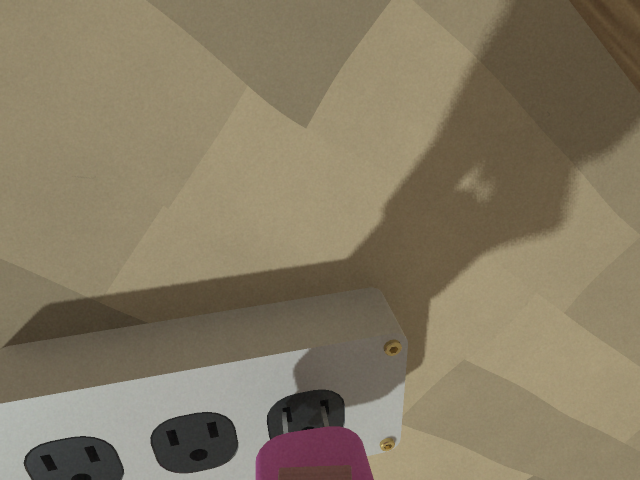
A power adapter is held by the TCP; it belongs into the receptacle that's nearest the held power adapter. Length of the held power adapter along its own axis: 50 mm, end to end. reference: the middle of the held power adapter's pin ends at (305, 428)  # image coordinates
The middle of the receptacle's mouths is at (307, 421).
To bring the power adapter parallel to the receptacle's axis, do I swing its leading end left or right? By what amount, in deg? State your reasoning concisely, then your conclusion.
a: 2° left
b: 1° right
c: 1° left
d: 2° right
Leading end at (305, 428)
10 mm back along its center line: (308, 451)
If it were straight, that would be at (310, 455)
The difference has a component of 1.4 px left
At about 3.22 px/mm, that's 1.4 / 3.22 = 0.4 mm
Its rear end leans asin(0.4 / 10) = 2° that way, so its leading end points right
Answer: a
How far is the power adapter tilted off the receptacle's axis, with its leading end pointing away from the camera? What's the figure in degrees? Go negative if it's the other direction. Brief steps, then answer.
Leading end at (305, 428)
10 mm back along its center line: (308, 451)
If it were straight, that would be at (310, 455)
The difference has a component of 3.8 px towards the camera
At about 1.96 px/mm, that's 3.8 / 1.96 = 1.9 mm
Its rear end leans asin(1.9 / 10) = 11° that way, so its leading end points away from the camera
Answer: 11
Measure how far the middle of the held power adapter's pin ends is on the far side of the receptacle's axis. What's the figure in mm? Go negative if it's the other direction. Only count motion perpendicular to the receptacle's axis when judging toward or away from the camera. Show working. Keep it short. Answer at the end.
Leading end at (305, 428), receptacle at (307, 421)
Gap along the axis ≈ 4.0 mm
Pushed straight in, it lands at (303, 418)
Its miss has a component of 3.5 px towards the camera
Scale that way ≈ 1.92 px/mm
Offset = 3.5 / 1.92 = 1.8 mm
Answer: -1.8
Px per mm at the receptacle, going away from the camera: 1.9
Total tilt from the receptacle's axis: 12°
